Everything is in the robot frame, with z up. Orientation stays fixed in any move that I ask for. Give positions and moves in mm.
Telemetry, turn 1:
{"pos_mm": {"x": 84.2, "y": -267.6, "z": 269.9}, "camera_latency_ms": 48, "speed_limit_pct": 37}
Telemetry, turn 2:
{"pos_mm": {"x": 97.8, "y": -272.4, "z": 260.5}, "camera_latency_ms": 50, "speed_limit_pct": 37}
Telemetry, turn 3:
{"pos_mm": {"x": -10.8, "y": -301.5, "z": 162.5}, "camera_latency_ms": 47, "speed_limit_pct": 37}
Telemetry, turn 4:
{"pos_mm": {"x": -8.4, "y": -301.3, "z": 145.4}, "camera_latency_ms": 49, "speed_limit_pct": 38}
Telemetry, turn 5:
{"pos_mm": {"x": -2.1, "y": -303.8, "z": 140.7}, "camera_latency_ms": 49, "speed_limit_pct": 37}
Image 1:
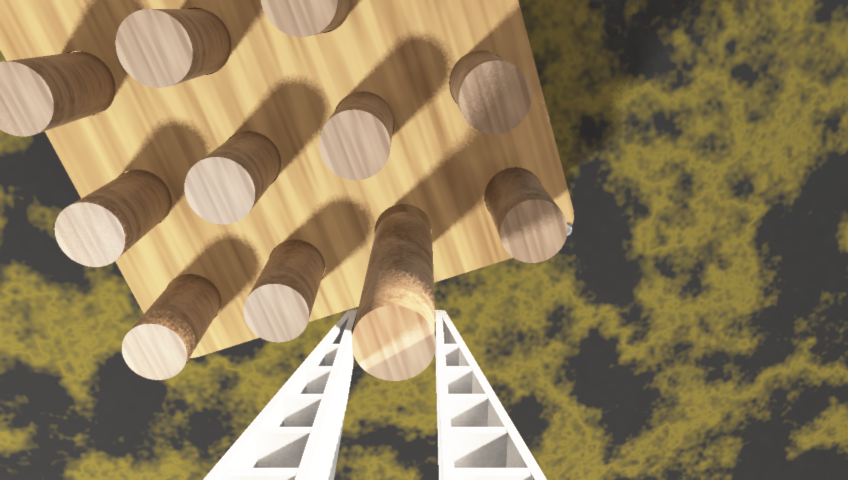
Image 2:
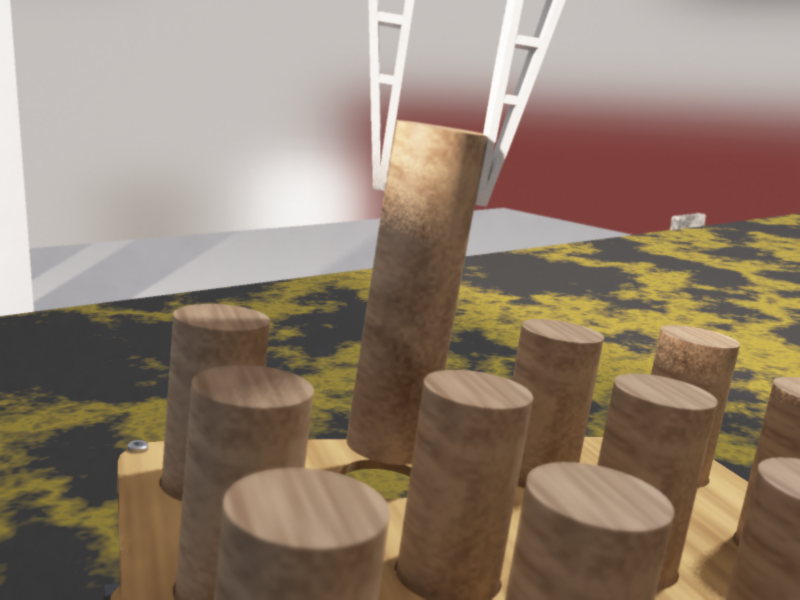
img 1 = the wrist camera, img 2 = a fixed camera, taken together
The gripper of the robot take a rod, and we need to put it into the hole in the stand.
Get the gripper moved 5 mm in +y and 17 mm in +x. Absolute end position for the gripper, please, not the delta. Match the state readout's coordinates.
{"x": 14.9, "y": -298.8, "z": 140.7}
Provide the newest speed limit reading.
37%
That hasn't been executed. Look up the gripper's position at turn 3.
{"x": -10.8, "y": -301.5, "z": 162.5}
